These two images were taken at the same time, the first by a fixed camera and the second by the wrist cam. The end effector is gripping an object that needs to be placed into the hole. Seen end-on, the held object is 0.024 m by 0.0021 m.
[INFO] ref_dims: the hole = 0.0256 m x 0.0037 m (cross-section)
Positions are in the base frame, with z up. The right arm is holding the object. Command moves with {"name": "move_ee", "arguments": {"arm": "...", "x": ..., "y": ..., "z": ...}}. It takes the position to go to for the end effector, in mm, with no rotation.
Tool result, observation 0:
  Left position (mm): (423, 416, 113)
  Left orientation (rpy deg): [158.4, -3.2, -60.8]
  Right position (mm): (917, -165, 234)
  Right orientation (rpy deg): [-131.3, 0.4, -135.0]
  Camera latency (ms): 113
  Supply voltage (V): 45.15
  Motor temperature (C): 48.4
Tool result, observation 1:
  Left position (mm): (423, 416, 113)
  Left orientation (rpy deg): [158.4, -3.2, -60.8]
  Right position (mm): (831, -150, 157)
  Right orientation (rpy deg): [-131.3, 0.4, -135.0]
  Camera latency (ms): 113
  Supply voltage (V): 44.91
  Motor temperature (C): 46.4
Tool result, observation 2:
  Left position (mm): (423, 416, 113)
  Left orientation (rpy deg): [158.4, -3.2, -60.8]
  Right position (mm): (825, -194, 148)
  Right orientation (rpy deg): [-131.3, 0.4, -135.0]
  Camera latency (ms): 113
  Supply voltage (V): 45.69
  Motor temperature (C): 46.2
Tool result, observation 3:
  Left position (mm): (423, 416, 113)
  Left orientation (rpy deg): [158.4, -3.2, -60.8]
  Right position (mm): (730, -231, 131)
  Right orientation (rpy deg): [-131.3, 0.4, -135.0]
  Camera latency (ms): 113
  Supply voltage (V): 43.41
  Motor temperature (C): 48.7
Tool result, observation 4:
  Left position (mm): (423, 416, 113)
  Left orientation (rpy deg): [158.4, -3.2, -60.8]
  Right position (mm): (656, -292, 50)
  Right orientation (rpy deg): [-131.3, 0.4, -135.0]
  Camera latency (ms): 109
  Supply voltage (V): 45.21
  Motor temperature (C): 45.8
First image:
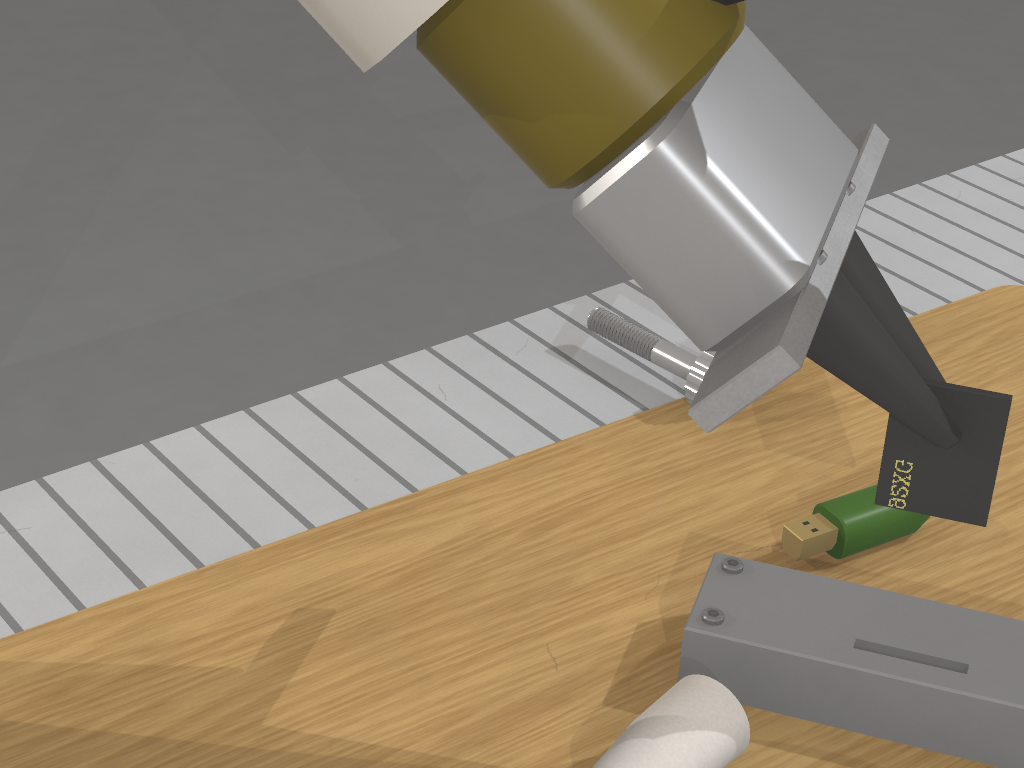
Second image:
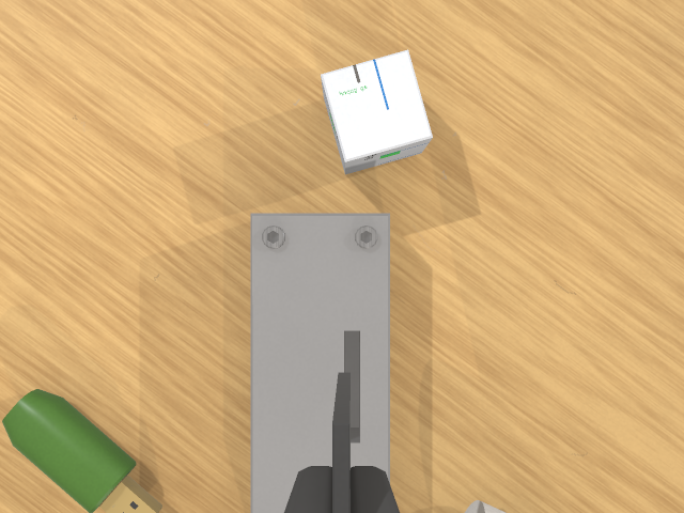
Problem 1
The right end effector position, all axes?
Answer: (656, -292, 50)
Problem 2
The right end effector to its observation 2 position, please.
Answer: {"name": "move_ee", "arguments": {"arm": "right", "x": 825, "y": -194, "z": 148}}
